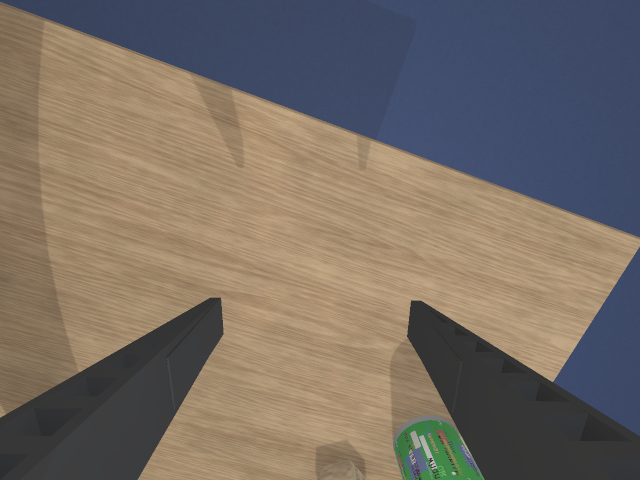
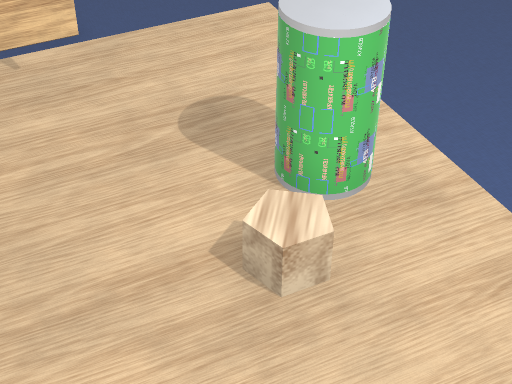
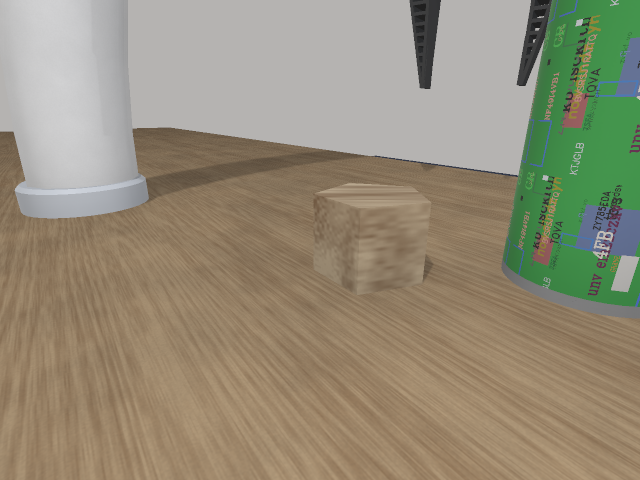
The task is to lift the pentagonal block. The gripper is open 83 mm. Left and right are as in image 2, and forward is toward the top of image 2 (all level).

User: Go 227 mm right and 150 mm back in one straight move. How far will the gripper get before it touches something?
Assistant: About 164 mm
